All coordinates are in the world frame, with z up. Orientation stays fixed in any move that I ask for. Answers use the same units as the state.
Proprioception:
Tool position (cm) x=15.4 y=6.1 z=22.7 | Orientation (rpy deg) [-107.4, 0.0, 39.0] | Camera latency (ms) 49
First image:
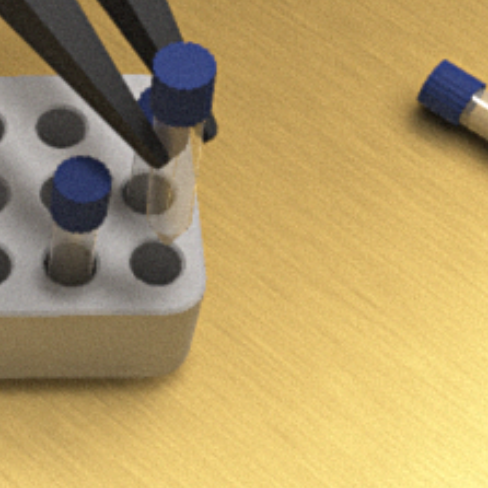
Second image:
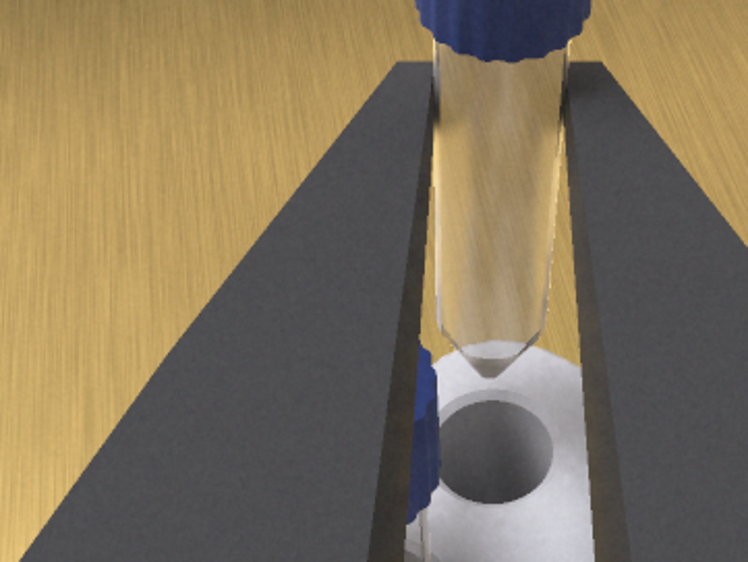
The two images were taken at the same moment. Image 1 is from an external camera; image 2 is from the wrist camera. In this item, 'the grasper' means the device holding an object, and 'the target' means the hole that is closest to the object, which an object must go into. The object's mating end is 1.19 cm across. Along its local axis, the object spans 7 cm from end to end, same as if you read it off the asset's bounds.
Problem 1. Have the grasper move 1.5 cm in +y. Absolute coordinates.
x=15.4 y=7.6 z=22.7

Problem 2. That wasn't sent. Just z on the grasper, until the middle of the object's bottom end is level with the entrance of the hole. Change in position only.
x=0.0 y=0.0 z=-1.2
